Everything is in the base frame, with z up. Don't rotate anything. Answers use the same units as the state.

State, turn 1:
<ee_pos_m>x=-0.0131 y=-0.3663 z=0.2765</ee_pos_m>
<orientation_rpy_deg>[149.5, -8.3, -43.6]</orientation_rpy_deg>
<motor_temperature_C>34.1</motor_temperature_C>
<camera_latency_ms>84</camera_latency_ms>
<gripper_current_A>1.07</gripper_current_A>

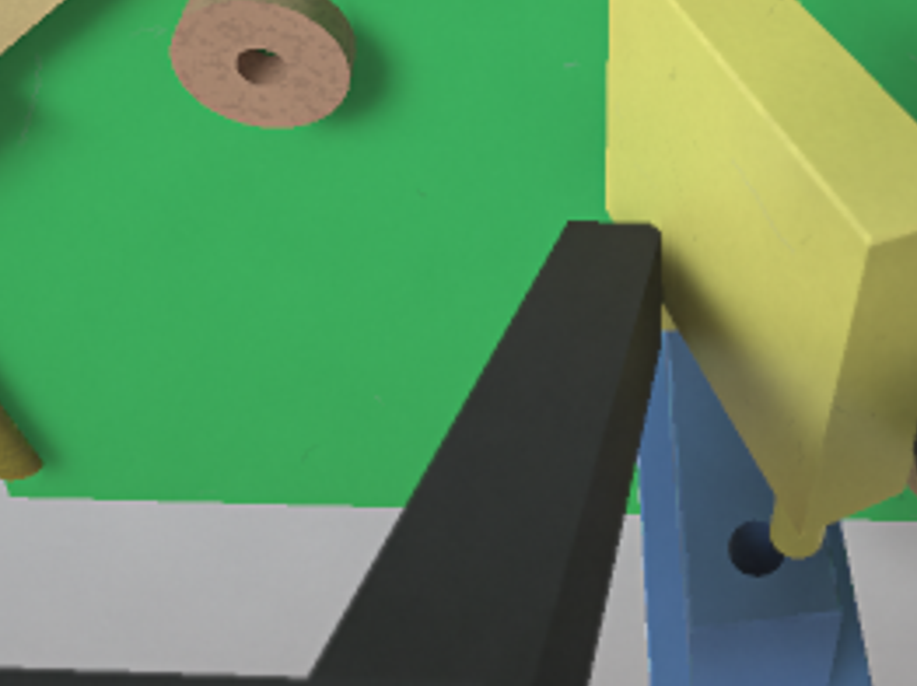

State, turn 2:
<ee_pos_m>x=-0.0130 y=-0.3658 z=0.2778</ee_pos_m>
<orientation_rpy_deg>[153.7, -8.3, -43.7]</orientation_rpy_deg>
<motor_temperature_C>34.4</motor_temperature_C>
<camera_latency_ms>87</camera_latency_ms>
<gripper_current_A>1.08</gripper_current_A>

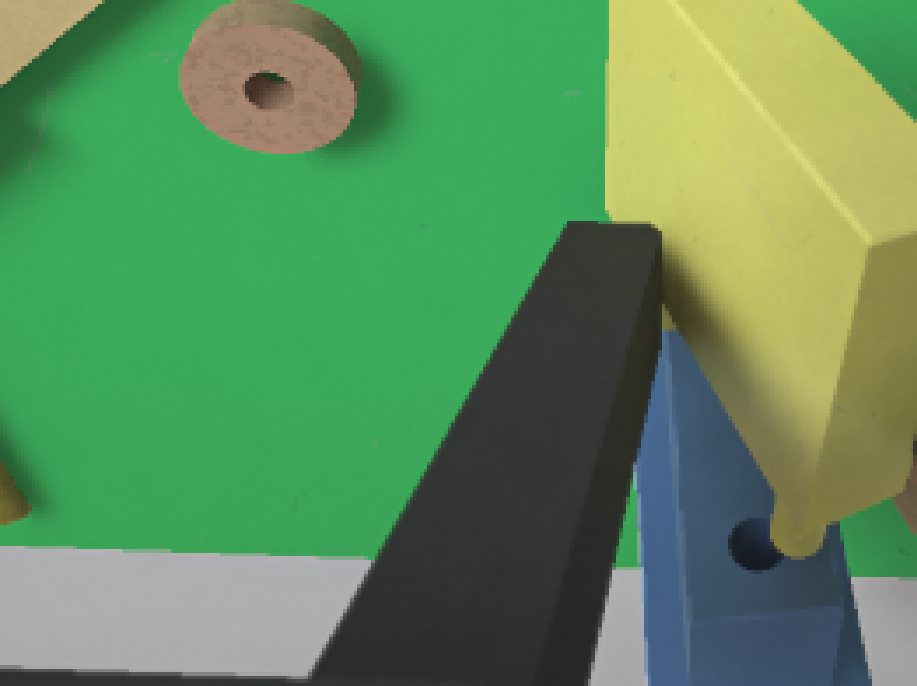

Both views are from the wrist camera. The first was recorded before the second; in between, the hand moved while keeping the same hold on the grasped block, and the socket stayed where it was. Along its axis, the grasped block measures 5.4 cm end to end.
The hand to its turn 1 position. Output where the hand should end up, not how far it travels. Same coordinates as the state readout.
x=-0.0131 y=-0.3663 z=0.2765
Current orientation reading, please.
[153.7, -8.3, -43.7]
